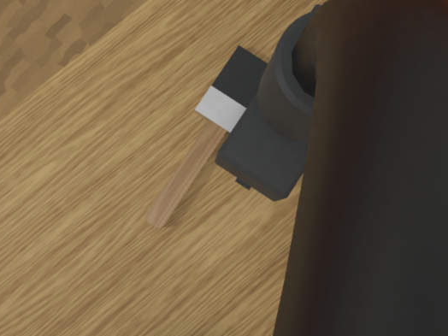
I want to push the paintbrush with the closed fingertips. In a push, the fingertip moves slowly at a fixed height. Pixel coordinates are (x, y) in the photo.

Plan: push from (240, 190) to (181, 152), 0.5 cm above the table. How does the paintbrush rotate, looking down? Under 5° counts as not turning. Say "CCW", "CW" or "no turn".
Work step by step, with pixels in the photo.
In the photo, it goes mostly left.
The center of mass is at (219, 124).
The push's line passes below the center of mass.
Pushing left, below the center of mass, turns it clockwise.
Answer: CW
